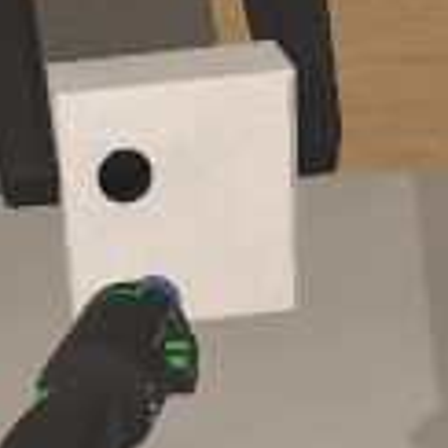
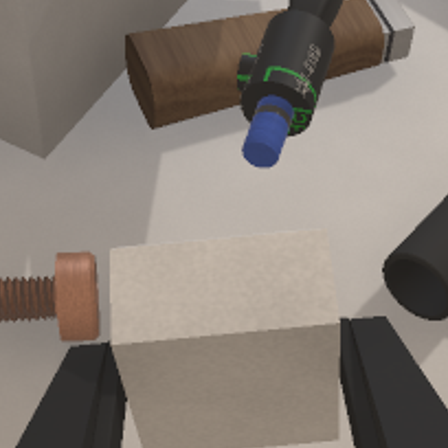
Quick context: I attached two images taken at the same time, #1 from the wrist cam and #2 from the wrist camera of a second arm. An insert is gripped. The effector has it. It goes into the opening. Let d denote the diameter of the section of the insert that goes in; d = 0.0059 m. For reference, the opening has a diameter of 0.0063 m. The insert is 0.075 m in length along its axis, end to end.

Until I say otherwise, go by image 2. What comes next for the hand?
Tilt the insert's tail end 19° to the left, pivoting on its tip. Move the insert 5.6 mm nearer to the camera. Then slide it straight in.
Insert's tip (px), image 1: (155, 300)
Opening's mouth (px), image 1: (125, 176)
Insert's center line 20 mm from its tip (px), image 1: (111, 375)
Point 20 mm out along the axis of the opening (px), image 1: (144, 228)
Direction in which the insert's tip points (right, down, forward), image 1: [0.25, -0.52, 0.82]
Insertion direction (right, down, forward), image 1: [-0.08, -0.51, 0.86]
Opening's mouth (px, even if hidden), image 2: (273, 274)
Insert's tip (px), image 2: (259, 155)
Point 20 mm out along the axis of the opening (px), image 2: (261, 165)
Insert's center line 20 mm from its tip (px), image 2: (290, 66)
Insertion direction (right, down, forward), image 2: [0.09, 0.84, -0.53]
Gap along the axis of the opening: 27.3 mm
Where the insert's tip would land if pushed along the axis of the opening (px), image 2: (275, 298)
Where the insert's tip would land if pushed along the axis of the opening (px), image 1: (128, 222)
